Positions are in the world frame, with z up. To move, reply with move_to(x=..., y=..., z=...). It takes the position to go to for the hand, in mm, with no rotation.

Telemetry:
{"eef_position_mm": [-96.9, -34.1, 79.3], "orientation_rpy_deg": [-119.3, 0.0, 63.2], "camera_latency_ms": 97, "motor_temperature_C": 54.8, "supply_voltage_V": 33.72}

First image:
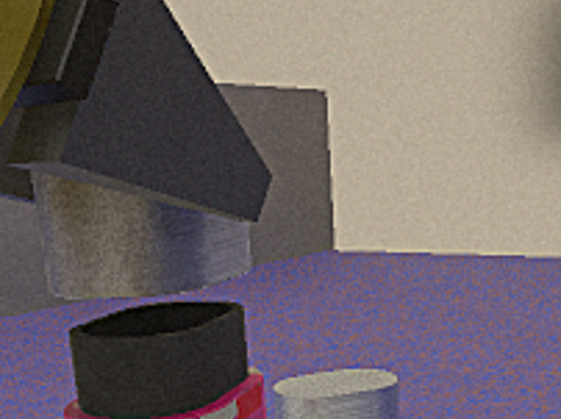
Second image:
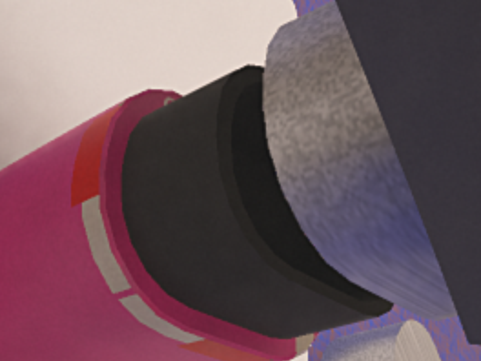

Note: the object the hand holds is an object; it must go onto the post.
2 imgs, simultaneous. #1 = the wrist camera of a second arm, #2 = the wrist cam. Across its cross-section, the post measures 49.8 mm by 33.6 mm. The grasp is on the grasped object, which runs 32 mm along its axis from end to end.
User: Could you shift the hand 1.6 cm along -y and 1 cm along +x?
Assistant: move_to(x=-86.9, y=-50.1, z=79.3)
